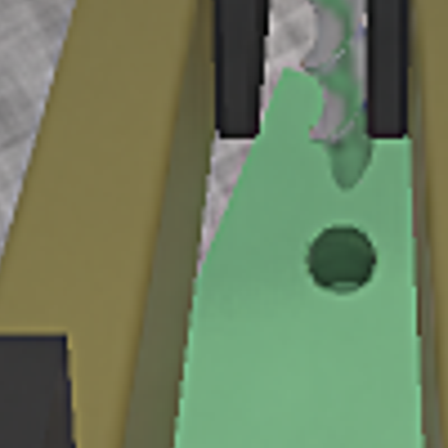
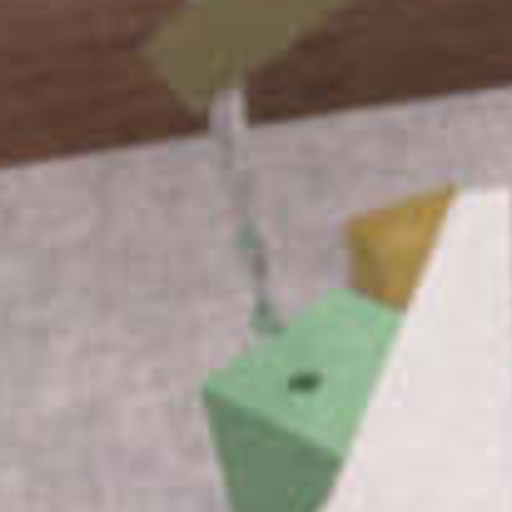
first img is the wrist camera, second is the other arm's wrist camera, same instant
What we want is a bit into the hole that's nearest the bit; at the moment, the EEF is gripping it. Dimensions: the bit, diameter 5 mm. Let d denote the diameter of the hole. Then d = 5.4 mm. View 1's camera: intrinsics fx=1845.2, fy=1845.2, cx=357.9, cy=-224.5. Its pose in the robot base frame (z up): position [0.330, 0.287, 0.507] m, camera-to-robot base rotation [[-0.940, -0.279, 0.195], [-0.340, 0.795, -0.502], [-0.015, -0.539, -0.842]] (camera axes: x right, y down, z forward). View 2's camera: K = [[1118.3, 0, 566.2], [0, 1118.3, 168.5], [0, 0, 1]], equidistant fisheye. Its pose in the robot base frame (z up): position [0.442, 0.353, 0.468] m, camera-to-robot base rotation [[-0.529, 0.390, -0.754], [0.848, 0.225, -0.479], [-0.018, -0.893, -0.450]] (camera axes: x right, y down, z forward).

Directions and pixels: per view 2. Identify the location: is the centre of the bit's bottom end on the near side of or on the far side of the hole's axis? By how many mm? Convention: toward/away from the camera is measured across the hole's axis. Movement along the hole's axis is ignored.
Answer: far side, 3 mm

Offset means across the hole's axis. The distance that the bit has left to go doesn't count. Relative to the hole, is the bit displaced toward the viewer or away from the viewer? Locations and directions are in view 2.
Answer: Away from the viewer
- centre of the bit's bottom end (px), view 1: (343, 161)
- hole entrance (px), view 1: (341, 257)
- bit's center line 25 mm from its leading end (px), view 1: (332, 18)
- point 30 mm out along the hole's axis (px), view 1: (331, 111)
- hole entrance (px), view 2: (303, 381)
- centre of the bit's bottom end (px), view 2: (267, 332)
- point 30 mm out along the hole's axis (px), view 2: (274, 212)
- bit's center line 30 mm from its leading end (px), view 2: (234, 156)
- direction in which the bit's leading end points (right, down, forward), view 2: [0.03, 0.89, 0.45]
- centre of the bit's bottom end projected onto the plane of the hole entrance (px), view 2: (276, 375)
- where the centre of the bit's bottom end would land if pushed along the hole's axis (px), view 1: (345, 198)

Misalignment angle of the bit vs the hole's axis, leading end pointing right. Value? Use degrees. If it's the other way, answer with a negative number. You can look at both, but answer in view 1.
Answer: 0
